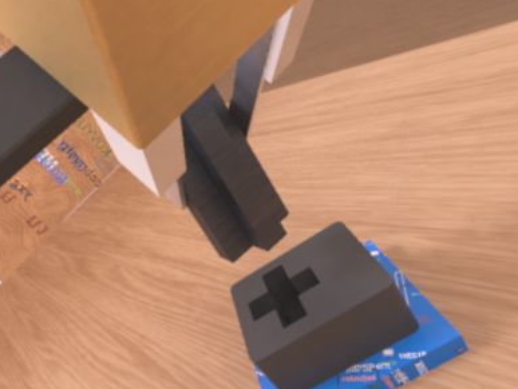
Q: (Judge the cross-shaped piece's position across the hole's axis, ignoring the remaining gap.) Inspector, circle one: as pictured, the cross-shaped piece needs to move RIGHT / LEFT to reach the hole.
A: Left
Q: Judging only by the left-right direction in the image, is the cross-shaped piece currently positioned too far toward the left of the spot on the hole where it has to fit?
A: No
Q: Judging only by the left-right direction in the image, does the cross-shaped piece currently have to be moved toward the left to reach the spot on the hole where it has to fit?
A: Yes
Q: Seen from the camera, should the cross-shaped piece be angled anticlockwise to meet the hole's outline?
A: No
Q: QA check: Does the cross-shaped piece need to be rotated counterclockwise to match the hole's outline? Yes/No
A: No
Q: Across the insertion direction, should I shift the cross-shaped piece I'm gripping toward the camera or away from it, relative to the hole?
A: I should shift it toward the camera.
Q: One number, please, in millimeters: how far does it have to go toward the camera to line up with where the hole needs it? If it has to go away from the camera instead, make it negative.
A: +5.9 mm
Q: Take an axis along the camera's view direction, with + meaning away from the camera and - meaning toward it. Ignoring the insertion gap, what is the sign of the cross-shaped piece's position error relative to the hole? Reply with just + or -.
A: +
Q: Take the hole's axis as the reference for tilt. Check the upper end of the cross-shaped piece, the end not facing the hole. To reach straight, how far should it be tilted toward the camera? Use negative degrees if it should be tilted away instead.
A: 9°
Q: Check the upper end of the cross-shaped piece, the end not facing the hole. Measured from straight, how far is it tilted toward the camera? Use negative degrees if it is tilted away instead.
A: -9°
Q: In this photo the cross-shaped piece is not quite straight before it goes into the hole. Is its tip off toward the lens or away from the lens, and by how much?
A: Toward the lens, 9°
